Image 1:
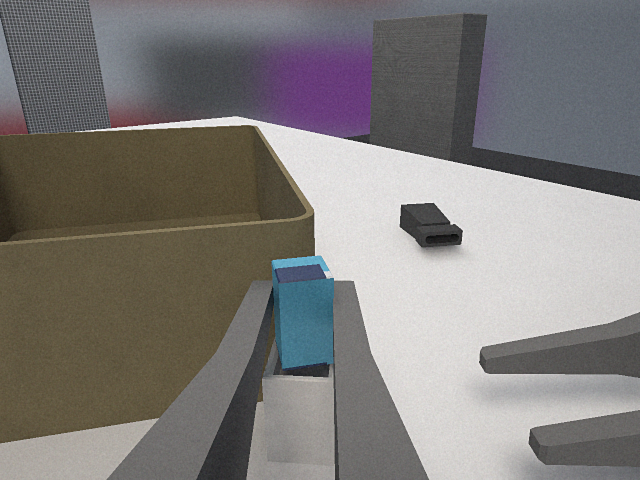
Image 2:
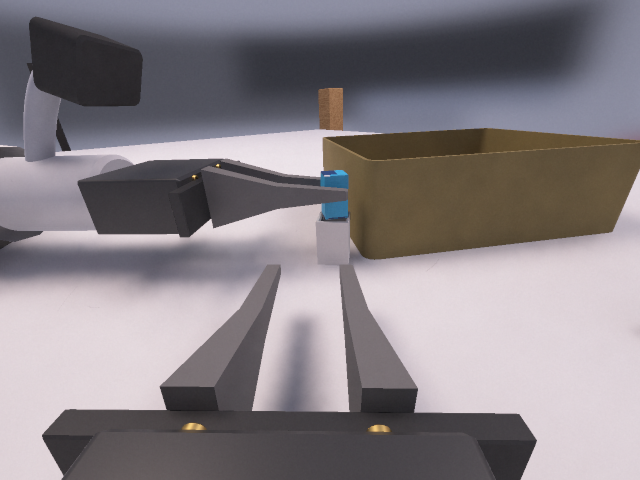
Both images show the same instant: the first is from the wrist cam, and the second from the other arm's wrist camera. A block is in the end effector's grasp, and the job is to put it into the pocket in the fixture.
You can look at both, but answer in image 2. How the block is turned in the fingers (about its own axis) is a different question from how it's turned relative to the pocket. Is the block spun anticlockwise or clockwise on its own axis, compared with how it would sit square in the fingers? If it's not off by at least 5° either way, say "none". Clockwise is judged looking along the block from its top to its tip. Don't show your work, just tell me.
anticlockwise

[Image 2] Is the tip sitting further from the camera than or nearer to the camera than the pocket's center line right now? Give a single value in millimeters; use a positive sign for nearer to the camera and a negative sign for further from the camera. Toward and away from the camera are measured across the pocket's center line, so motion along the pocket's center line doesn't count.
0.0

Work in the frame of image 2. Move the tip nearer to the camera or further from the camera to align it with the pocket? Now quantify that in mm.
0.0 mm

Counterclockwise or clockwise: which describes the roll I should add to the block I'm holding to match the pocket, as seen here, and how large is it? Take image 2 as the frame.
Clockwise, 18°.

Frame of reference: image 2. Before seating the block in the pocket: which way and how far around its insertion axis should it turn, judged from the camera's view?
clockwise 18°

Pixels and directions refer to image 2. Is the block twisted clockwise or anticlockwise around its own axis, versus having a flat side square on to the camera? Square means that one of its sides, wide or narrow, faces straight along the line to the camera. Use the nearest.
anticlockwise
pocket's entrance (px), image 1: (303, 356)
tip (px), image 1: (303, 353)
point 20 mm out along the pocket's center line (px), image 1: (302, 296)
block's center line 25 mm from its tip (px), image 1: (301, 276)
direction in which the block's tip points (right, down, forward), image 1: [0.01, 0.93, 0.37]
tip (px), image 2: (334, 215)
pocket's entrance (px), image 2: (333, 216)
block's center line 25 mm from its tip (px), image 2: (333, 176)
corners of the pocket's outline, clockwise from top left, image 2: (323, 212), (346, 212), (344, 221), (320, 220)
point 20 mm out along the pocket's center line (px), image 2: (333, 186)
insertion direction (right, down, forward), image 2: [0.04, 0.91, 0.42]
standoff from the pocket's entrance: 0.9 mm
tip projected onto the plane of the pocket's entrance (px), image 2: (334, 216)
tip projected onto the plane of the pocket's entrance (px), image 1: (303, 355)
